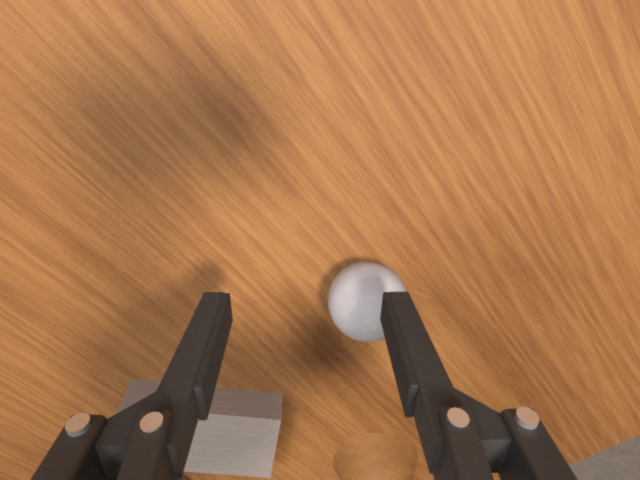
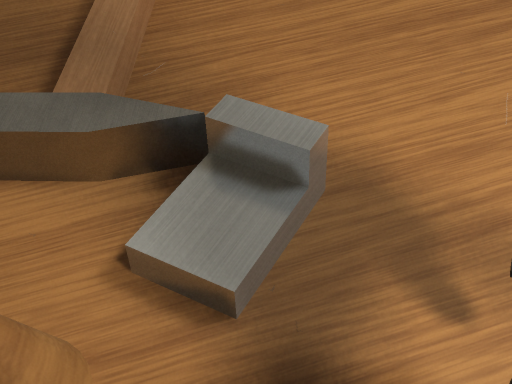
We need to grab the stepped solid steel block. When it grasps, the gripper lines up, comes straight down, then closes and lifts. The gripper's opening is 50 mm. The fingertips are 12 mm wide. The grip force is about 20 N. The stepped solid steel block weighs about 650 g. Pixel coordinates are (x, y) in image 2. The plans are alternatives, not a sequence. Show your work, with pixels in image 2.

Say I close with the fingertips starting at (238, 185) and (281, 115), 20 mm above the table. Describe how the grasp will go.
Way in: clear.
The fingers overlap it by 17 mm from their tips.
Width at the pads: 18 mm
Once gripped, the pads press on it about 5° from head-on.
Weight: about 650 g
Center of mass: (240, 198), 24 mm horizontally from the middle of where it's gripped
The pads can hold that.
Answer: It's held firmly, and lifts cleanly.

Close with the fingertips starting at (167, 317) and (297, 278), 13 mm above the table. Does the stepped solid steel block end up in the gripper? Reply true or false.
Way in: clear.
The fingers overlap it by 3 mm from their tips.
They meet a corner or a slope.
That's too steep for friction to hold.
Answer: false

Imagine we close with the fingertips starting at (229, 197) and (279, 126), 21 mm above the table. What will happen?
Way in: clear.
The fingers overlap it by 16 mm from their tips.
Width at the pads: 17 mm
Once gripped, the pads press on it head-on.
Weight: about 650 g
Center of mass: (240, 198), 24 mm horizontally from the middle of where it's gripped
The pads can hold that.
Answer: It's held firmly, and lifts cleanly.

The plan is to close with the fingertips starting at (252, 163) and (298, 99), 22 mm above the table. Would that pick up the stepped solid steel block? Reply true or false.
Way in: clear.
The fingers overlap it by 15 mm from their tips.
Width at the pads: 17 mm
Once gripped, the pads press on it head-on.
Weight: about 650 g
Center of mass: (240, 198), 24 mm horizontally from the middle of where it's gripped
The pads can hold that.
Answer: true

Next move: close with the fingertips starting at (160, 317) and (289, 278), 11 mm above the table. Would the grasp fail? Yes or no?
Way in: clear.
The fingers overlap it by 6 mm from their tips.
They meet a corner or a slope.
That's too steep for friction to hold.
Answer: Yes

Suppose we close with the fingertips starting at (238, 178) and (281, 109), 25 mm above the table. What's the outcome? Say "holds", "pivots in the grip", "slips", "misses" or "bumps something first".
Way in: clear.
The fingers overlap it by 12 mm from their tips.
Width at the pads: 18 mm
Once gripped, the pads press on it about 5° from head-on.
Weight: about 650 g
Center of mass: (240, 198), 24 mm horizontally from the middle of where it's gripped
The pads can hold that.
Answer: holds

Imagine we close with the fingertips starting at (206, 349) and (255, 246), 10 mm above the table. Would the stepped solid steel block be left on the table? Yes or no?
Way in: a finger hits the stepped solid steel block at (242, 232).
Answer: Yes

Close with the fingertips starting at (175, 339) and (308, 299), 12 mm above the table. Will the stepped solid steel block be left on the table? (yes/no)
Way in: clear.
Between the pads: nothing. They close 3 mm to the side of it.
Answer: yes
